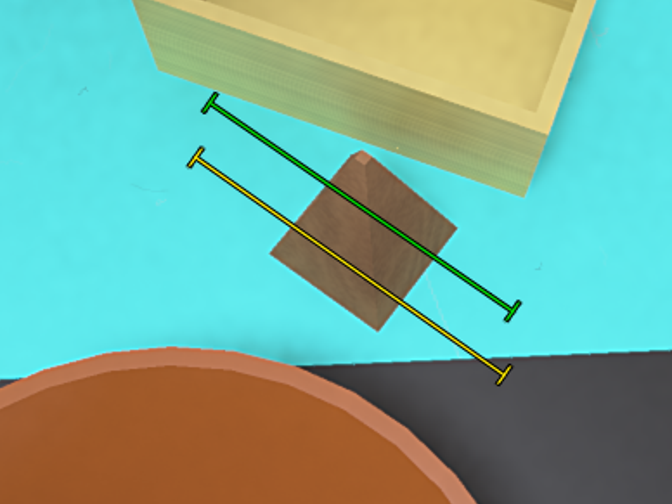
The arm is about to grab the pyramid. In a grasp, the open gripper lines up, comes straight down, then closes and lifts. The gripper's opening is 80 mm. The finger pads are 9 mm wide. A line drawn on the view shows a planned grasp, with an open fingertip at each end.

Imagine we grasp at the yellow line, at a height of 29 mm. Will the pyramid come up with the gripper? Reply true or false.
false
